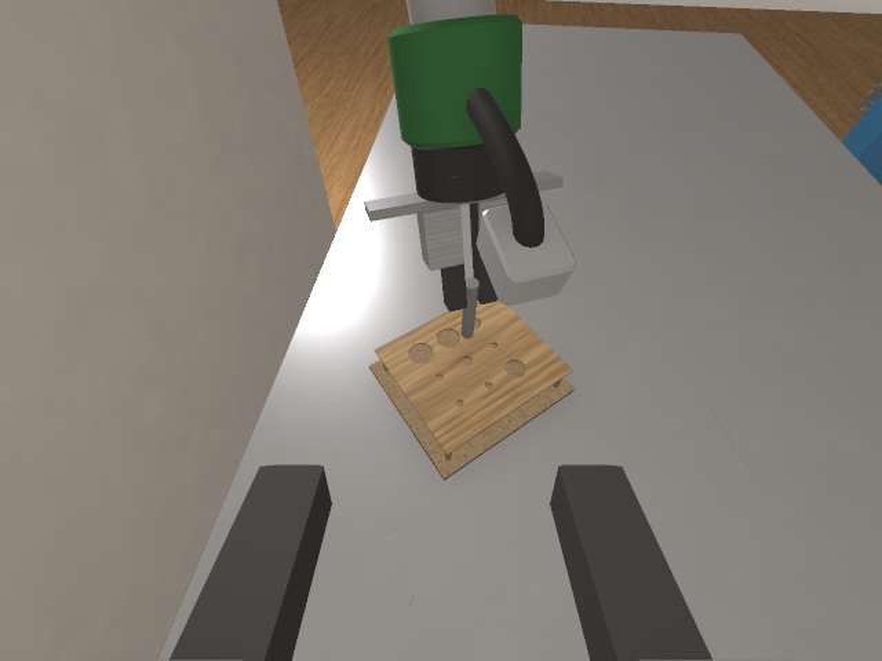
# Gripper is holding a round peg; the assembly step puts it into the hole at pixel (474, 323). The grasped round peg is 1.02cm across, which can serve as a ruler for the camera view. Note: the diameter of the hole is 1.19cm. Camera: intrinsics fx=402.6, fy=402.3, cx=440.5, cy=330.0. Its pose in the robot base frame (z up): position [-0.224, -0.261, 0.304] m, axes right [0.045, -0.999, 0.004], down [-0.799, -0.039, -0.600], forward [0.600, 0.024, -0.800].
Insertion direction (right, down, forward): [0.00, 0.60, 0.80]
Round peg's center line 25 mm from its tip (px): (468, 314)
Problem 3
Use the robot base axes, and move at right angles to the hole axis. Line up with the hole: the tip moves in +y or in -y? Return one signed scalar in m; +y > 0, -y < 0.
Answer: -0.0067
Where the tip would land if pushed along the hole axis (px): (466, 339)
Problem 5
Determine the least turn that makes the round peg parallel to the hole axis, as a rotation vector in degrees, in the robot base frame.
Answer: [0, 0, 0]
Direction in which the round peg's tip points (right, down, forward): [0.00, 0.60, 0.80]
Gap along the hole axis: 0.0083 m
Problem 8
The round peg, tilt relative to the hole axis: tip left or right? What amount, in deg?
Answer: 0°
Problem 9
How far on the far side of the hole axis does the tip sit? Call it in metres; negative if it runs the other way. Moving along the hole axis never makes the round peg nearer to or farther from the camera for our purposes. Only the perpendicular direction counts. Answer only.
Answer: -0.0174
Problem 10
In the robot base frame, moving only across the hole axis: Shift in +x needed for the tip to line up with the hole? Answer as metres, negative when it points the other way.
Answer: +0.0169
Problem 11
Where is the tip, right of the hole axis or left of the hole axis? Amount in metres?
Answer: 0.0053 m left
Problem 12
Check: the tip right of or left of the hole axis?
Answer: Left
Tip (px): (467, 333)
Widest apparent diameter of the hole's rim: 14 px
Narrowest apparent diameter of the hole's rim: 11 px
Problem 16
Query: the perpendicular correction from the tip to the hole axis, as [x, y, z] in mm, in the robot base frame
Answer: [16.9, -6.7, 0.0]
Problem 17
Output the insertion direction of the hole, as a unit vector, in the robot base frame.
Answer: [0.00, 0.00, -1.00]
